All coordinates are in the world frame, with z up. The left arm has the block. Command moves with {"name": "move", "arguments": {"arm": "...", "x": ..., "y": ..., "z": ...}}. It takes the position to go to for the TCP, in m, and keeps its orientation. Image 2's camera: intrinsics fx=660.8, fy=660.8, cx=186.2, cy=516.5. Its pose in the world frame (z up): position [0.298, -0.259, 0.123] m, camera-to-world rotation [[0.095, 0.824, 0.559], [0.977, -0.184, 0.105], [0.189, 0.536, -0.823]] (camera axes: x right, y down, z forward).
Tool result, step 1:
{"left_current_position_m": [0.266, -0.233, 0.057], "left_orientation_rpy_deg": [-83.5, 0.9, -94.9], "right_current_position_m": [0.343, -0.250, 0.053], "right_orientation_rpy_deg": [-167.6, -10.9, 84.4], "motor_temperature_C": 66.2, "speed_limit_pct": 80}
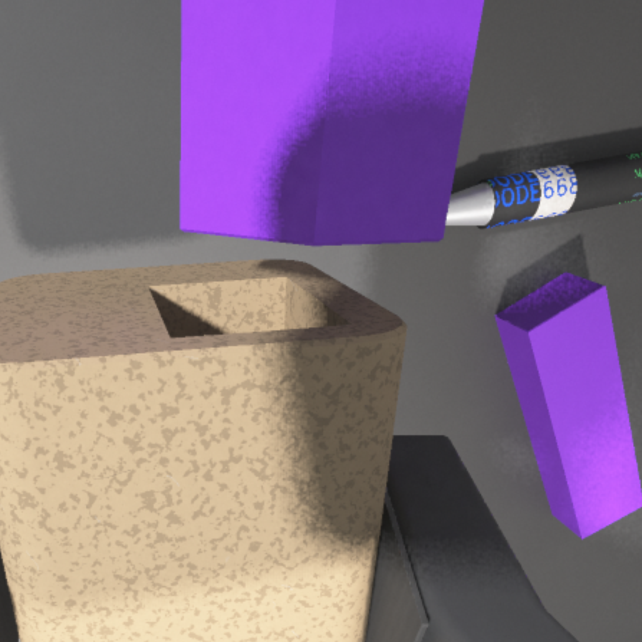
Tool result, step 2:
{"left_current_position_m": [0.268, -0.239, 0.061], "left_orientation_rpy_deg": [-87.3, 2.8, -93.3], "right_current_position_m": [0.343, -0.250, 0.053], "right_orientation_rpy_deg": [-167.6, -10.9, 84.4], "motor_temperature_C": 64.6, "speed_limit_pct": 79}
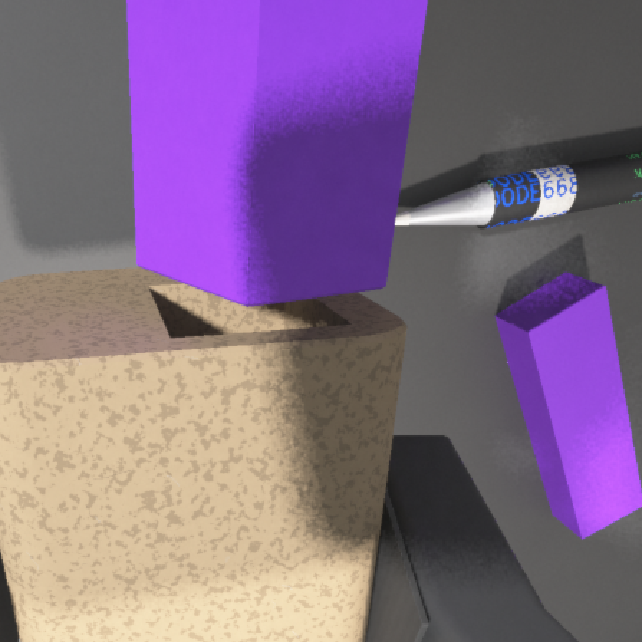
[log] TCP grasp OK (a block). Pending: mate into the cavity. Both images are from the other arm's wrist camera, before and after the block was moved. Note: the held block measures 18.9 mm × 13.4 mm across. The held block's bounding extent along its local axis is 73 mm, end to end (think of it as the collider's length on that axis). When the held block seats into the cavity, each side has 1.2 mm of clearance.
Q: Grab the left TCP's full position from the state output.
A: [0.268, -0.239, 0.061]

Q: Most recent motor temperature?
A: 64.6 C

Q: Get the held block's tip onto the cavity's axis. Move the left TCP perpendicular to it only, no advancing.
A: {"name": "move", "arguments": {"arm": "left", "x": 0.268, "y": -0.239, "z": 0.055}}
